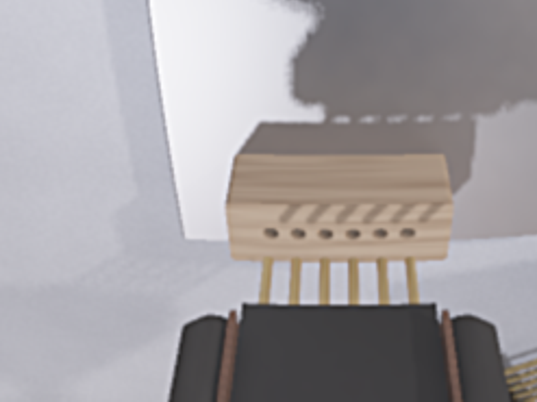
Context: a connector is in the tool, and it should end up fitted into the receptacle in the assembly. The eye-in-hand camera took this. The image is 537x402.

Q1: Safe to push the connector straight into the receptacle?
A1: Yes. It's lined up and straight, so slide it straight in.
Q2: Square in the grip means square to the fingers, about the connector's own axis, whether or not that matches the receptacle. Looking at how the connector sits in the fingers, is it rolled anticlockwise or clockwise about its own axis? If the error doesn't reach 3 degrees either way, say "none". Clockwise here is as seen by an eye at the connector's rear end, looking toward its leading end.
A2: none
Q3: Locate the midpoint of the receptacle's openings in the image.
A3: (339, 235)
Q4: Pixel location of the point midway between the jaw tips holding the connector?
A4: (339, 333)
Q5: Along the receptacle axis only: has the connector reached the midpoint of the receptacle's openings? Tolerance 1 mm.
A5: no
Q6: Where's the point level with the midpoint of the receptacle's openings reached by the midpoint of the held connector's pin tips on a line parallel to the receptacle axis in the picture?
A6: (339, 235)
